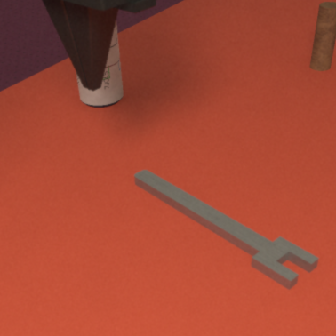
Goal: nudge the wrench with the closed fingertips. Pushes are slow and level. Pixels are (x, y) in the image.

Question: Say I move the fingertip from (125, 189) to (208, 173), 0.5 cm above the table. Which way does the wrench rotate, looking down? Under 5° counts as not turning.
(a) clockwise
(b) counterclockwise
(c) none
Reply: a
